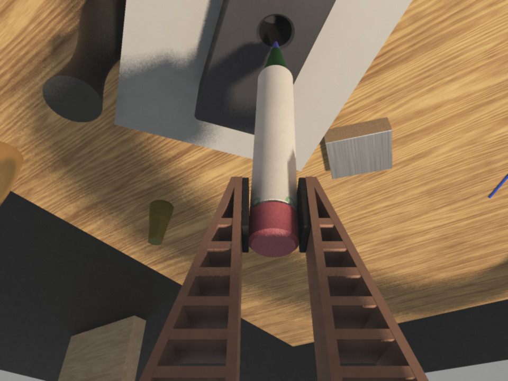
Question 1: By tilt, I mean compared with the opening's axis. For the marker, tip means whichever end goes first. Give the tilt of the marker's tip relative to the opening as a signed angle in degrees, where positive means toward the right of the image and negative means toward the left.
+2°

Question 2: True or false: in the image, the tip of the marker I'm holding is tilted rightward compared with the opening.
True

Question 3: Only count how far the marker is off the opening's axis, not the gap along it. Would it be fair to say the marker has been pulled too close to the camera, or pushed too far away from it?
pushed

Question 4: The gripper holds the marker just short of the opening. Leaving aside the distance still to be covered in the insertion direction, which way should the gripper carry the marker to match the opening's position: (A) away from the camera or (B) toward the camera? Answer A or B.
B
